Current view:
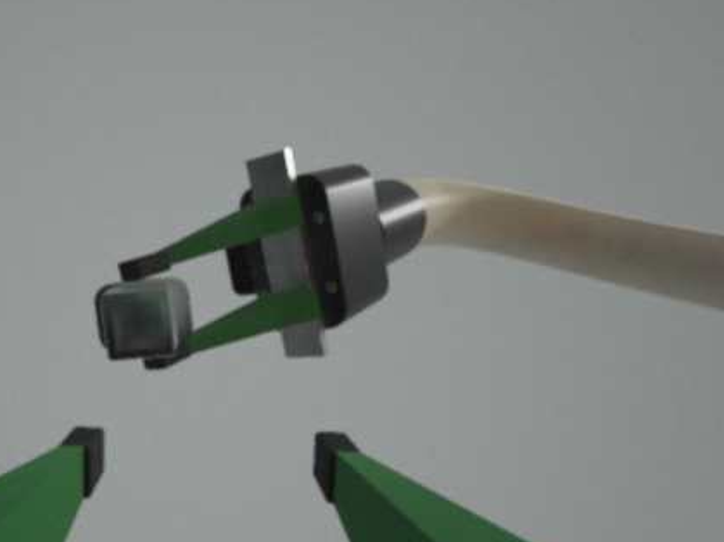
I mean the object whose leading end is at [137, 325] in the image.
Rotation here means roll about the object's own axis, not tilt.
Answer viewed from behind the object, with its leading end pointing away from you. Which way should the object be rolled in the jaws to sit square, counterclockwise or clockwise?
Clockwise

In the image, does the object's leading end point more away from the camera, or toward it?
Toward

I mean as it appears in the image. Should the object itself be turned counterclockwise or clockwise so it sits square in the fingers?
Counterclockwise
